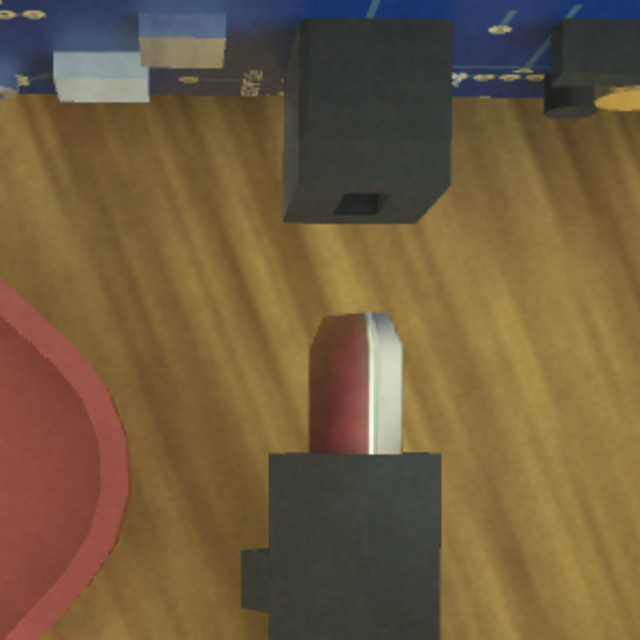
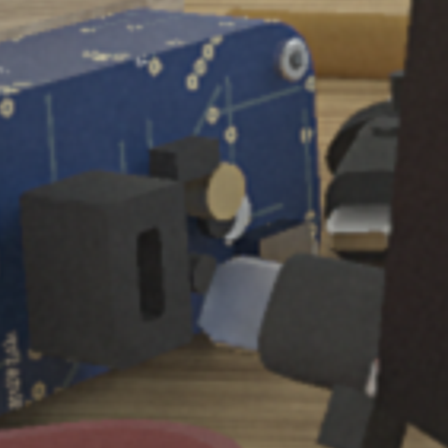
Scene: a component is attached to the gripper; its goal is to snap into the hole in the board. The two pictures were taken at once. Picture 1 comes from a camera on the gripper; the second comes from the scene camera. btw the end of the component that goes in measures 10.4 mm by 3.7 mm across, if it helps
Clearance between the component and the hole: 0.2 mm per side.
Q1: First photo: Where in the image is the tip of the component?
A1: (355, 314)
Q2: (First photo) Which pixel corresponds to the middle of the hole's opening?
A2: (361, 204)
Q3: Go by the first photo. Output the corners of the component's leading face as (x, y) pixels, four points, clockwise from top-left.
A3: (319, 316), (368, 311), (392, 312), (342, 317)
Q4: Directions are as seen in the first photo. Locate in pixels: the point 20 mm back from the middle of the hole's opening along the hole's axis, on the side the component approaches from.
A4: (357, 429)
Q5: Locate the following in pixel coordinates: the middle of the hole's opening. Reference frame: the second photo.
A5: (150, 275)
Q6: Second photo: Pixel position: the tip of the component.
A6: (214, 298)
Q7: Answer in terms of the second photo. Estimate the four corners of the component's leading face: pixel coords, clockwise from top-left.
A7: (217, 264), (231, 270), (210, 332), (197, 326)
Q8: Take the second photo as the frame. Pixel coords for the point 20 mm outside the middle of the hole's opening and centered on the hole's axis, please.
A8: (286, 297)
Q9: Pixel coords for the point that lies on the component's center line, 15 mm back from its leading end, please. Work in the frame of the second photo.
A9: (320, 321)
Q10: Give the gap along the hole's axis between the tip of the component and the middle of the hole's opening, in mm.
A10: 9.6
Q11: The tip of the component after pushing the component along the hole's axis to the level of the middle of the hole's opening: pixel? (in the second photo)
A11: (150, 287)
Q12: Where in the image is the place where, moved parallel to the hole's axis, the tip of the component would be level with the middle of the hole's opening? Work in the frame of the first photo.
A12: (356, 207)
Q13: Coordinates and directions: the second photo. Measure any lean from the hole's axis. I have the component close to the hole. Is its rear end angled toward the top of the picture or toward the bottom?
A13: Bottom
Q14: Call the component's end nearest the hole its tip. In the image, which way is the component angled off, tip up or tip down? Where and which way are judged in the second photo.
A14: Tip up
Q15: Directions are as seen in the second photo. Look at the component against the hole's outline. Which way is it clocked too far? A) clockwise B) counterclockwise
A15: A
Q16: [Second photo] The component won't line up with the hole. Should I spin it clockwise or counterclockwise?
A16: Spin it 30° counterclockwise.
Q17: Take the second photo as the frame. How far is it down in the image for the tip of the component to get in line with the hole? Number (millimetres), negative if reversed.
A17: -1.4
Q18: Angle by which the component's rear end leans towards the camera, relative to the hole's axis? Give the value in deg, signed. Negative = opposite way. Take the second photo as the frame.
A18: -2
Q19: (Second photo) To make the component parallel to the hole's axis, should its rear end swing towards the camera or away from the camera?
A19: Towards
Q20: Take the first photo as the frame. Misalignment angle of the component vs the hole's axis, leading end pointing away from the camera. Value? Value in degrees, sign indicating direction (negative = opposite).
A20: -3
